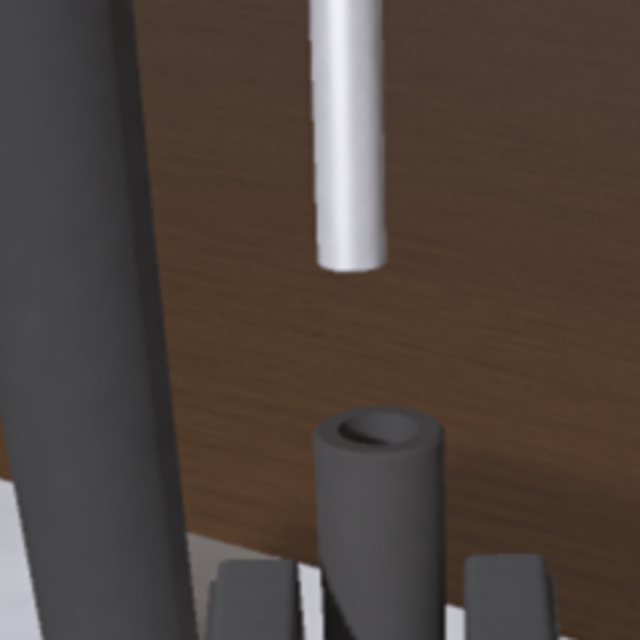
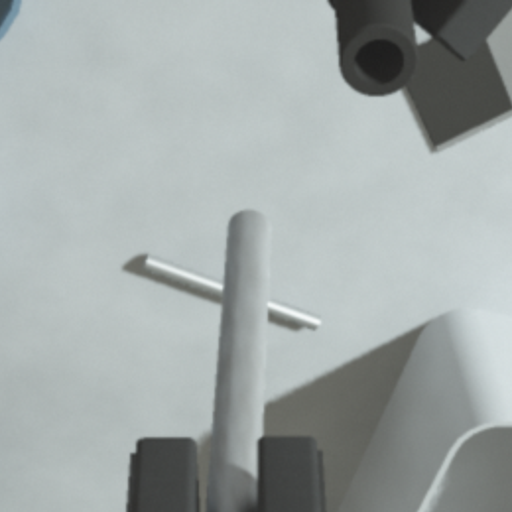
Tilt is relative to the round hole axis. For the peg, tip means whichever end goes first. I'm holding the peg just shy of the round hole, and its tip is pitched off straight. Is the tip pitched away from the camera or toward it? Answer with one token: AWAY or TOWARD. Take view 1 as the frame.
TOWARD

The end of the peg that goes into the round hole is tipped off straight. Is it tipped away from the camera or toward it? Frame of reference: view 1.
toward

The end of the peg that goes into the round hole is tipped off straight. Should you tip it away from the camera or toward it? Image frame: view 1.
away

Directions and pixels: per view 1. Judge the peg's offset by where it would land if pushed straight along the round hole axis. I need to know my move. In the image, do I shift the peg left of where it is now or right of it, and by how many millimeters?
Right of it, 1.9 mm

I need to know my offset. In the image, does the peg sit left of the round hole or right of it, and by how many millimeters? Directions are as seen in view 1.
Left of it, 1.9 mm

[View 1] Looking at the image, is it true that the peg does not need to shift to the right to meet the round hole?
No

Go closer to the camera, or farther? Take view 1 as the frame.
Closer.
